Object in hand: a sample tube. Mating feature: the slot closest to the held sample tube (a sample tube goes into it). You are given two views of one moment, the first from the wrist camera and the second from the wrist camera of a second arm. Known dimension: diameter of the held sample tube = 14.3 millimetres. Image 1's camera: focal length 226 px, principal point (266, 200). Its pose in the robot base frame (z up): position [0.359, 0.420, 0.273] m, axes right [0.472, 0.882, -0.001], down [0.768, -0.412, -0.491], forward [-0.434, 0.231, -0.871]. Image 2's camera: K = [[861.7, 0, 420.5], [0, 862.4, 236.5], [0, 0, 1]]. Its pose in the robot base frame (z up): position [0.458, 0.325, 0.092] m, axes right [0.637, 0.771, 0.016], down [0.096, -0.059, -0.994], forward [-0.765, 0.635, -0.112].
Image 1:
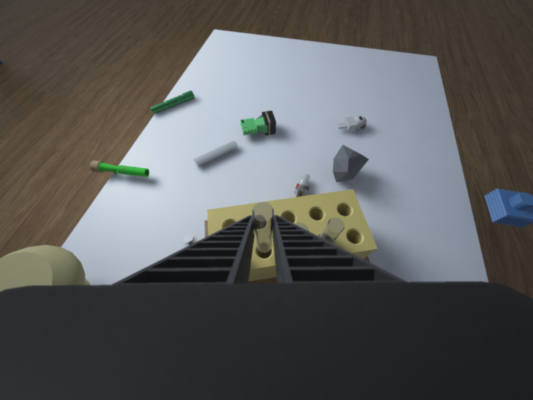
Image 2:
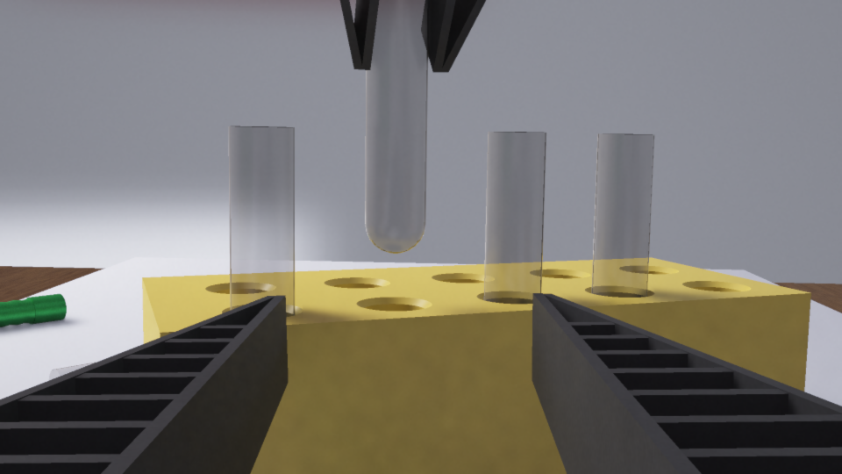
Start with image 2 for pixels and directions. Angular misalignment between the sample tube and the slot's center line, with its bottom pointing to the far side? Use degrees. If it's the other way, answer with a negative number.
-0.1
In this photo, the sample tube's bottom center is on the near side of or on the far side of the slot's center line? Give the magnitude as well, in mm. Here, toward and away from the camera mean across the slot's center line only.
0.0 mm
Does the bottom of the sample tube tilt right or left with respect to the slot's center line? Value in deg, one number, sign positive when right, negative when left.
0.1
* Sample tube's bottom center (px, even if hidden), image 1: (264, 246)
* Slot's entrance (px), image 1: (264, 250)
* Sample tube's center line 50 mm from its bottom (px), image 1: (263, 226)
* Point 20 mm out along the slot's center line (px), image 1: (264, 244)
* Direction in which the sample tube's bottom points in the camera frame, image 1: [0.00, 0.49, 0.87]
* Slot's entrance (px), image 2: (394, 303)
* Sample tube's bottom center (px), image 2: (395, 252)
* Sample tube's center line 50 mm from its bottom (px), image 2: (397, 36)
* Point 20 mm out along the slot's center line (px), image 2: (395, 219)
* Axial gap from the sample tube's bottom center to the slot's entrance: 12.2 mm
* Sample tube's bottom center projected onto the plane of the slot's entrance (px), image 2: (394, 303)
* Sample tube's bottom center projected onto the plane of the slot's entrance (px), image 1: (264, 250)
